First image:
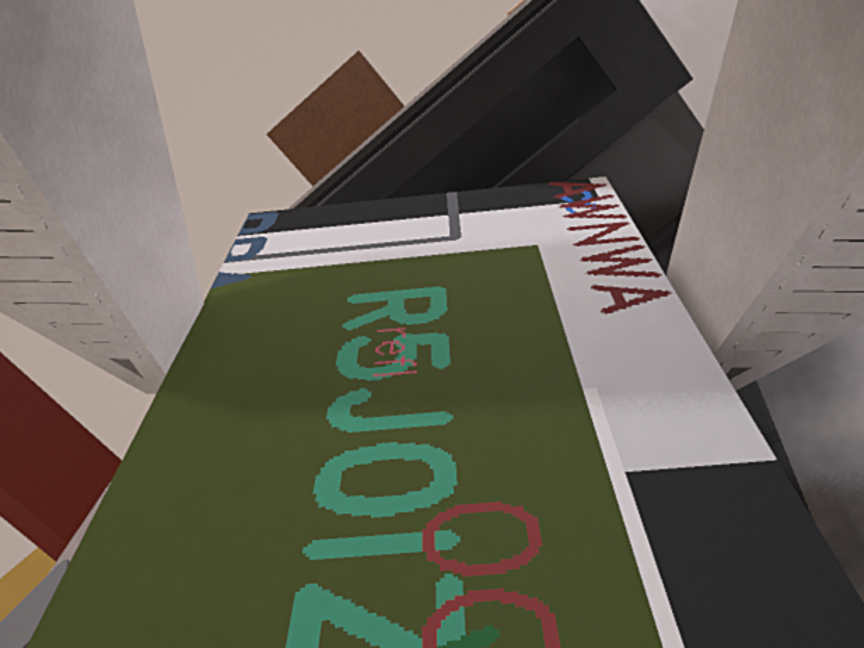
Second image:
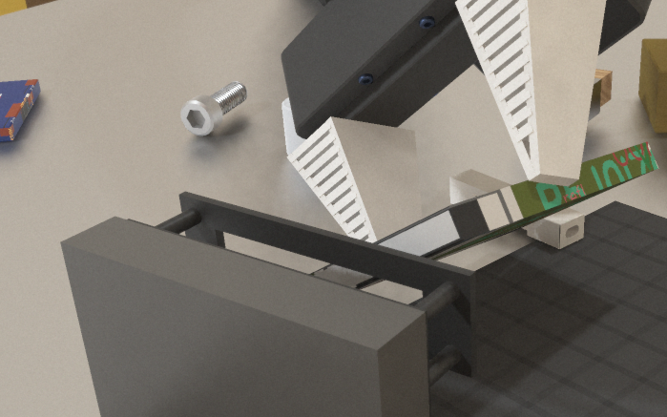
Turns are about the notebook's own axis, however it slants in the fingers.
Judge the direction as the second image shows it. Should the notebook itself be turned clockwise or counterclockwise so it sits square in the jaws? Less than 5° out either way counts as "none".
counterclockwise
